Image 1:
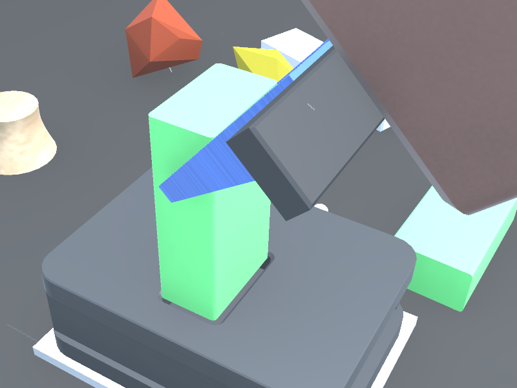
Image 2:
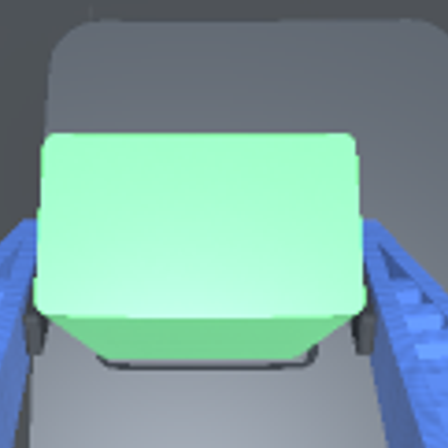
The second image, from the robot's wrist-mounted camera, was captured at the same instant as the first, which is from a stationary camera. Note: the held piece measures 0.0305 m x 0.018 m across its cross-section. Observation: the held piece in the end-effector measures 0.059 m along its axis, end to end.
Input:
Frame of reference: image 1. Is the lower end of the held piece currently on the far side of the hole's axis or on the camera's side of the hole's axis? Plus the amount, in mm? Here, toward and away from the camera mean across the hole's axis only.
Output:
camera's side, 1 mm
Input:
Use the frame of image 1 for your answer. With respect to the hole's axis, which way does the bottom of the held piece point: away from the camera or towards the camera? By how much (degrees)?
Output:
0.0°
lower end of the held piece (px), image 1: (216, 275)
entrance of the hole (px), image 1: (218, 275)
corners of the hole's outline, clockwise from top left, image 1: (219, 233), (273, 255), (217, 324), (158, 297)
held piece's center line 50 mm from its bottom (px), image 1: (215, 130)
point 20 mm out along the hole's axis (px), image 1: (218, 223)
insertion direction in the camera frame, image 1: [-0.03, 0.79, 0.62]
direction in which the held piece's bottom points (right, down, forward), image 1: [-0.03, 0.79, 0.62]
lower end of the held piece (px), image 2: (199, 302)
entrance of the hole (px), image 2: (206, 303)
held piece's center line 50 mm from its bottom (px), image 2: (199, 243)
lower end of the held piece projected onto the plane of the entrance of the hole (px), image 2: (199, 303)
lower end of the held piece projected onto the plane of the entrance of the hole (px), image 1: (216, 278)
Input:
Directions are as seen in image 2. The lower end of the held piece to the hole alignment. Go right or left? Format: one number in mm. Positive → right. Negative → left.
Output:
1
